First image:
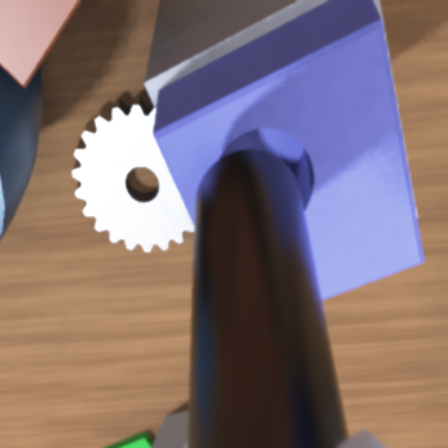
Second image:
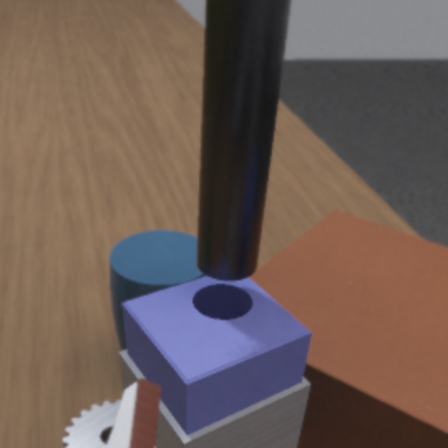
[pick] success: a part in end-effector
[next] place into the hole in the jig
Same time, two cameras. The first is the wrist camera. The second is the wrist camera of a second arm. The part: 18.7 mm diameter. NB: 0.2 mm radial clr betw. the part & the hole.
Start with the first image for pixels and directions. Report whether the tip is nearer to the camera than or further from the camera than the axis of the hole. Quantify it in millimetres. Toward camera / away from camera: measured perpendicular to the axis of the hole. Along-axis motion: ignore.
nearer, 1.7 mm

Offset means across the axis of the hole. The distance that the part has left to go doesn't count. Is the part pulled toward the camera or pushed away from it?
pulled

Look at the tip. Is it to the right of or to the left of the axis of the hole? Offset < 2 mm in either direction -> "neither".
left

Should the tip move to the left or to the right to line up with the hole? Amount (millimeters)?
right, 3.0 mm

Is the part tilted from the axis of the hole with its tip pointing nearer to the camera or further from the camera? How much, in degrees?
further, 1.1 deg

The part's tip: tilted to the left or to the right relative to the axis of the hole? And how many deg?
left, 0.8 deg
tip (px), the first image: (247, 208)
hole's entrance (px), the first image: (263, 185)
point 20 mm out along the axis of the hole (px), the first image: (267, 240)
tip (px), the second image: (226, 263)
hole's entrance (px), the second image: (222, 301)
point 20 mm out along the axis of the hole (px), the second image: (225, 245)
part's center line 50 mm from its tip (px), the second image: (241, 86)
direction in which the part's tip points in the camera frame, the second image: [-0.08, 0.74, 0.67]
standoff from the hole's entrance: 11.8 mm
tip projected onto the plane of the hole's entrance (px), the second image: (225, 294)
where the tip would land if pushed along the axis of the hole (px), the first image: (246, 178)
